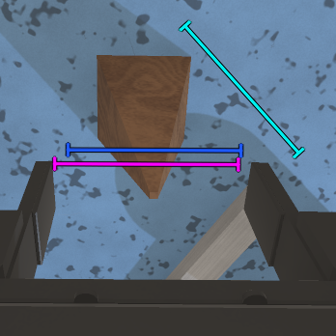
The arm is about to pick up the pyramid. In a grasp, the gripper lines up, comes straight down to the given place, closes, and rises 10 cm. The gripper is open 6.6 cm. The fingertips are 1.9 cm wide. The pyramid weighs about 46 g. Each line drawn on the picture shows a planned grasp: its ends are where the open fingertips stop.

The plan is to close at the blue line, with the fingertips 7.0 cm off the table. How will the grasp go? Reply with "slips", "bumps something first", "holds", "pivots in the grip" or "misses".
holds
